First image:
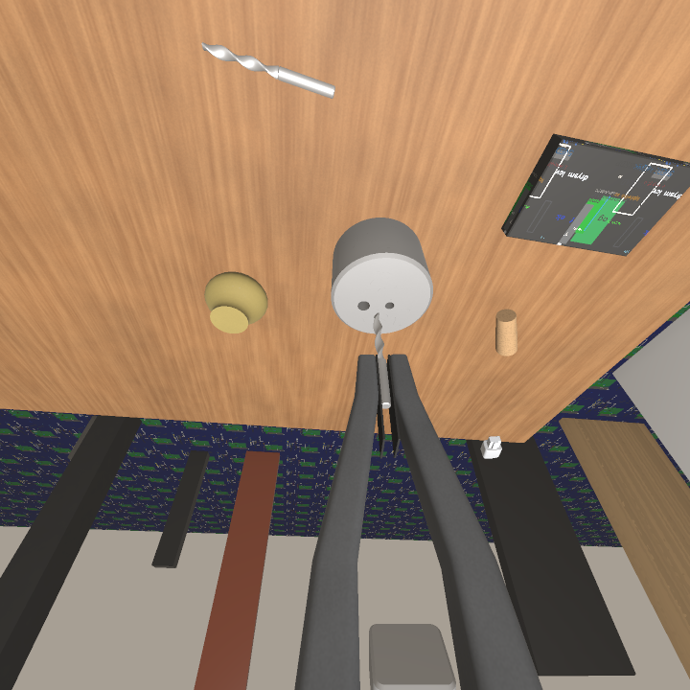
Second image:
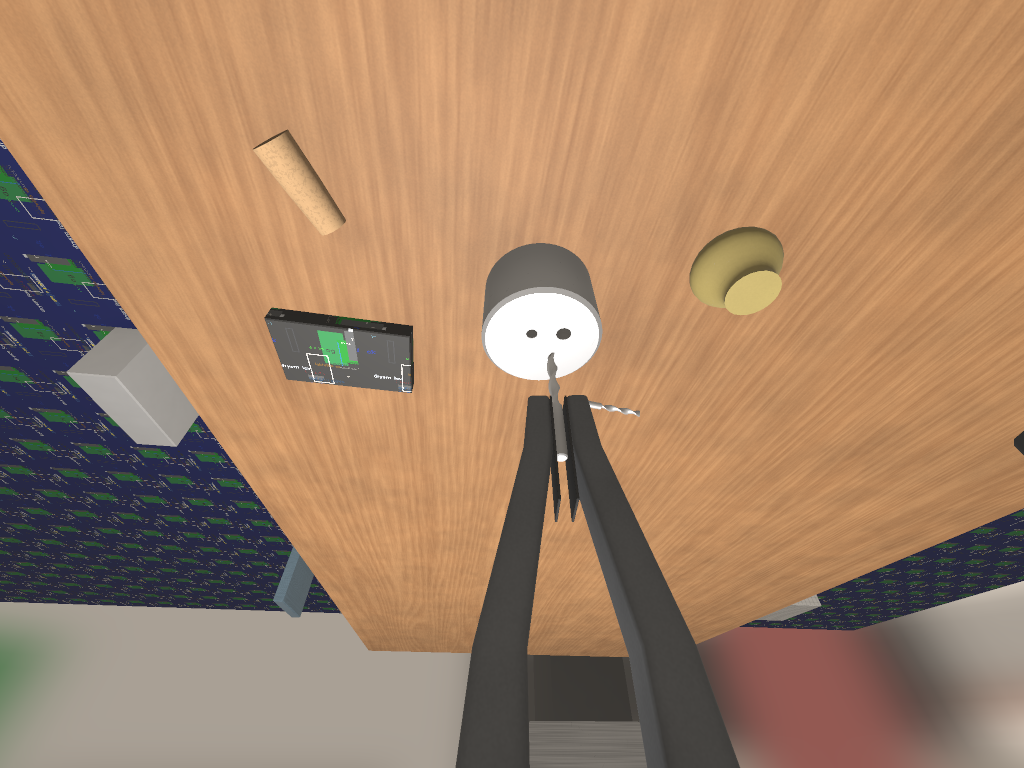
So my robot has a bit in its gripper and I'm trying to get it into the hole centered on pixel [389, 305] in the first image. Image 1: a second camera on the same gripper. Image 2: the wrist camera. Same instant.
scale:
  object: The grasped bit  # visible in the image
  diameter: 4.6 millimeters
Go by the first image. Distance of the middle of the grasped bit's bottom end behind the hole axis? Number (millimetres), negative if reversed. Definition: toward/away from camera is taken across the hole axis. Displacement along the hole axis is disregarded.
-4.3
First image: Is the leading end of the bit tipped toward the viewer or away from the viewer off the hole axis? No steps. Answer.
toward
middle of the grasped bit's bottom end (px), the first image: (376,315)
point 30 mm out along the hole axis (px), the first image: (395,345)
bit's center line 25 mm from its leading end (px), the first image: (380,352)
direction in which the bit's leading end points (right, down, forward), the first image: [0.00, -0.76, 0.65]
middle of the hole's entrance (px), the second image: (531,334)
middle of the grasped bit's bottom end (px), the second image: (551,355)
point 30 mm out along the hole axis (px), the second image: (534,382)
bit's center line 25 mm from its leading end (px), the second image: (555,397)
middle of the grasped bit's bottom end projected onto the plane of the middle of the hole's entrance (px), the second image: (549,339)
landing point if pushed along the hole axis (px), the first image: (375,301)
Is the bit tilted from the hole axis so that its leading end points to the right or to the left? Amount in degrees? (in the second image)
0°
